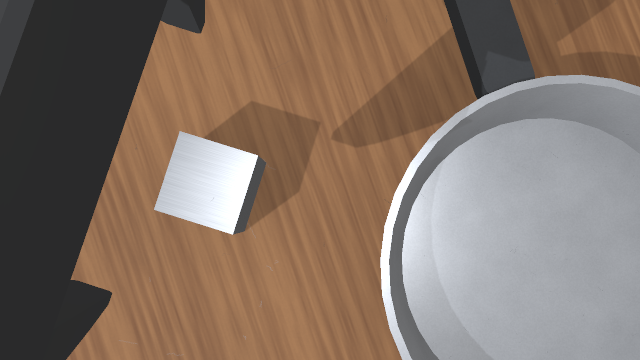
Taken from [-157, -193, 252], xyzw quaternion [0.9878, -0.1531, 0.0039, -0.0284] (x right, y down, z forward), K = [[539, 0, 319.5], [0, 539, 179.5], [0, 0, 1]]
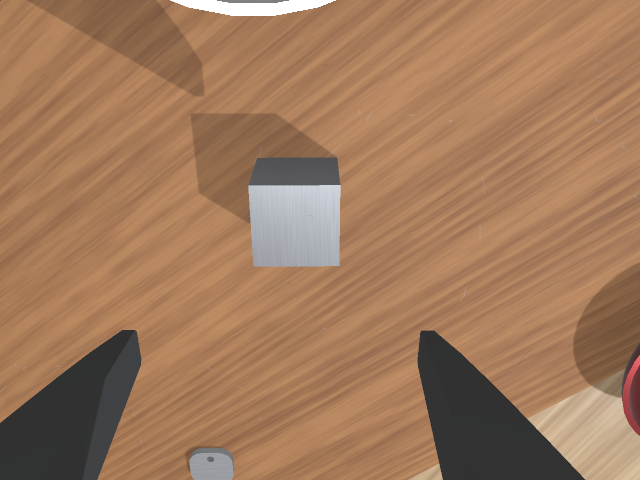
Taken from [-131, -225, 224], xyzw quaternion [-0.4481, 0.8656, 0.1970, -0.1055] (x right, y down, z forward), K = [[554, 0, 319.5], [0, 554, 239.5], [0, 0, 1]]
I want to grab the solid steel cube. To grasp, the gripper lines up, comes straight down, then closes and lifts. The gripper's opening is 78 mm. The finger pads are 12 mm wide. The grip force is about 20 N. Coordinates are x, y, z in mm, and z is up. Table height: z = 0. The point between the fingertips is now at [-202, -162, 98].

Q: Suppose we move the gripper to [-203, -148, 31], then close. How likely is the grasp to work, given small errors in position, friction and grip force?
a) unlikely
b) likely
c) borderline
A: c

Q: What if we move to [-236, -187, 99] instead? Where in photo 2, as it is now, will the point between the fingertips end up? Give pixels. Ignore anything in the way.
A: [421, 385]

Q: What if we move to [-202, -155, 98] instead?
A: [260, 356]

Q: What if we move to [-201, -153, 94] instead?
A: [254, 349]
